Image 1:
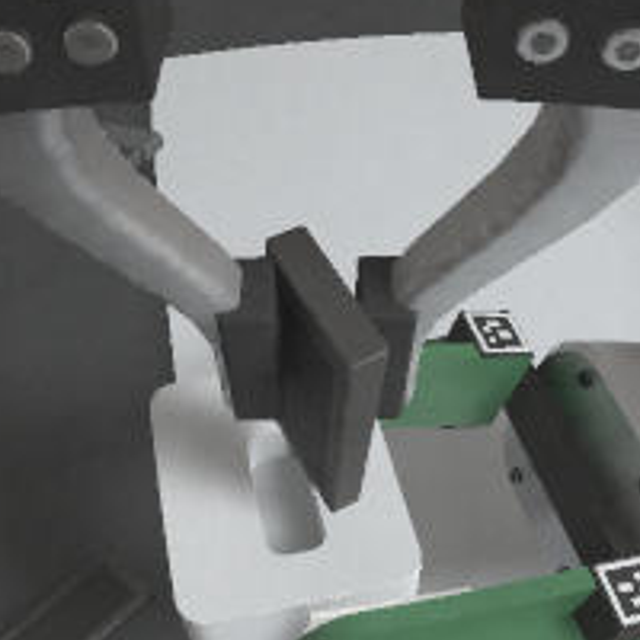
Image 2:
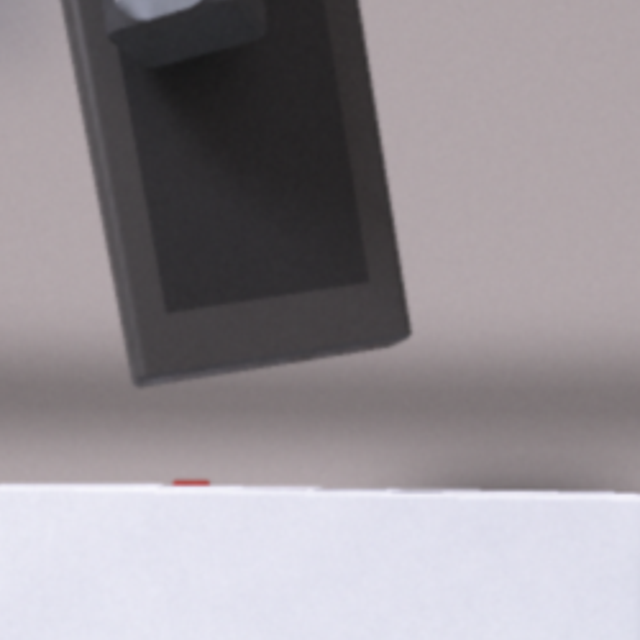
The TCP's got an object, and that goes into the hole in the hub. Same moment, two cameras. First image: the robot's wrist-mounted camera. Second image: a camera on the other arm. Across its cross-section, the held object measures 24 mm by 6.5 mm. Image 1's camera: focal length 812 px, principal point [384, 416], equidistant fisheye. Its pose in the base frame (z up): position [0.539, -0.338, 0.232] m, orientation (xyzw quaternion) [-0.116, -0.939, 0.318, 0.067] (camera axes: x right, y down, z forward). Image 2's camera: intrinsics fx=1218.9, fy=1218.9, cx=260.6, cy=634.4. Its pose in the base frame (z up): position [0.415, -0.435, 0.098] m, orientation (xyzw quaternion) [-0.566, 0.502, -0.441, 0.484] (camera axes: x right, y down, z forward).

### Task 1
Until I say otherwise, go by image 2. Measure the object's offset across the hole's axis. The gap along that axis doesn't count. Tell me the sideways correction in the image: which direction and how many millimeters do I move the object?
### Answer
Right, 1.3 mm
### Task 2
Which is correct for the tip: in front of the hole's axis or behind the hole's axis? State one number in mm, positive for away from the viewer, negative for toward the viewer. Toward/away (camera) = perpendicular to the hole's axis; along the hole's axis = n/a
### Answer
-6.3
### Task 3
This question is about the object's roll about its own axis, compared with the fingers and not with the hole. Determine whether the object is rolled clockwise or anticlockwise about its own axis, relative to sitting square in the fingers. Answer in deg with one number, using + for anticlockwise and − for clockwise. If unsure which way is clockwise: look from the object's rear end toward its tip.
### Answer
28
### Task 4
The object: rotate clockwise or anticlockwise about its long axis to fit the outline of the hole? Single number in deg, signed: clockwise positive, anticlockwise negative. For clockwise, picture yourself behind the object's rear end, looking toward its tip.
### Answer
17
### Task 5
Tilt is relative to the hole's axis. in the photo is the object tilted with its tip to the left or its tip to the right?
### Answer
right
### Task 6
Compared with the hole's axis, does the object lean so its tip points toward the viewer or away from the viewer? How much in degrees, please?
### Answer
0°
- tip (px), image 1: [314, 455]
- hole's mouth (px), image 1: [284, 489]
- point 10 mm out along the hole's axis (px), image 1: [281, 461]
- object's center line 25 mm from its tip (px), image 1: [318, 391]
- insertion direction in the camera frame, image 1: [-0.04, 0.61, 0.79]
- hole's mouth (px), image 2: [284, 489]
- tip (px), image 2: [272, 363]
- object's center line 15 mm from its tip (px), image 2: [241, 185]
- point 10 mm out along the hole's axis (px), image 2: [286, 379]
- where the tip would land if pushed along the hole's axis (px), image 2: [270, 490]
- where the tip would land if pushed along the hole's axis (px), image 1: [316, 486]
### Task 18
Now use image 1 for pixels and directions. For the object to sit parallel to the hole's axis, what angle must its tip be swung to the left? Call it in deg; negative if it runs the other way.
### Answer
-2
